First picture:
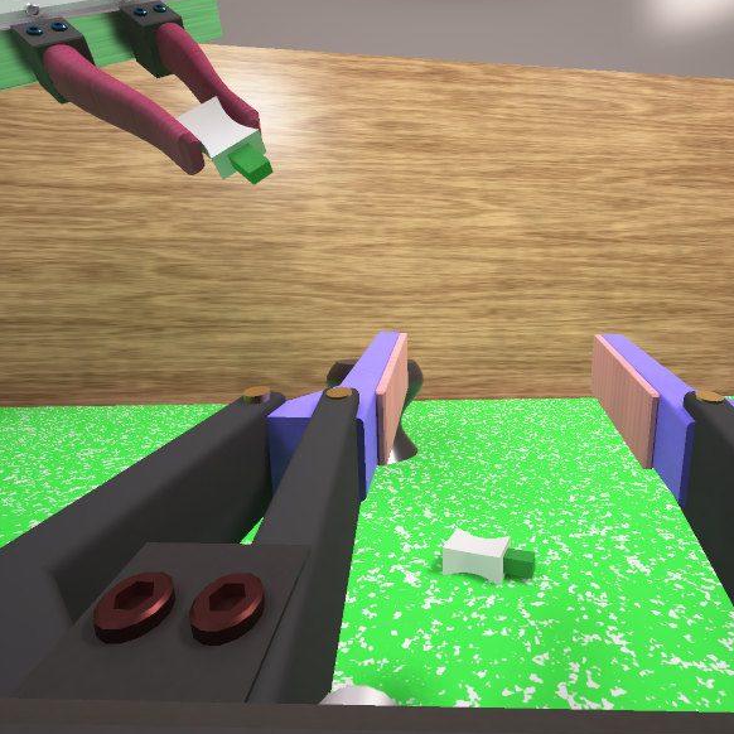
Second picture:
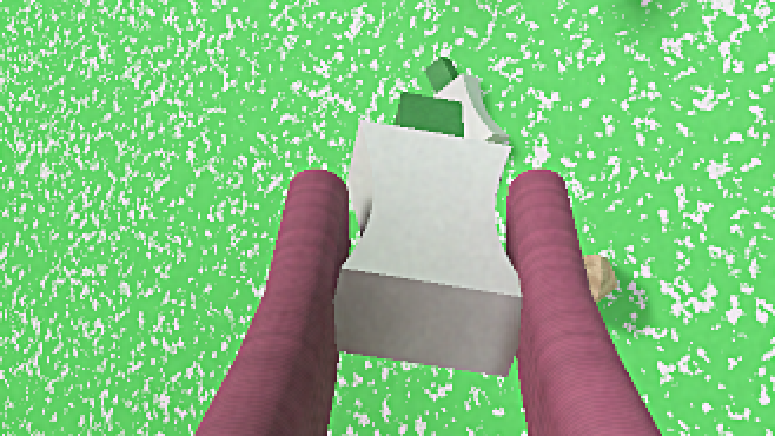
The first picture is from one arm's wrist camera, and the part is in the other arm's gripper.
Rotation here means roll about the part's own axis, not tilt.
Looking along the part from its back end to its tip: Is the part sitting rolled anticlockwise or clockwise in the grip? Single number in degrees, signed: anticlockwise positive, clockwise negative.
-12.0
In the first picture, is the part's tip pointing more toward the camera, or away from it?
toward
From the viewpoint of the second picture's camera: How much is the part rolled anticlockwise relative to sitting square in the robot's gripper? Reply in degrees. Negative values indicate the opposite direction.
-12.0
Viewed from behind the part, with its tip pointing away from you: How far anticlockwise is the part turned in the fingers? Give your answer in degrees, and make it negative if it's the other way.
-12.0
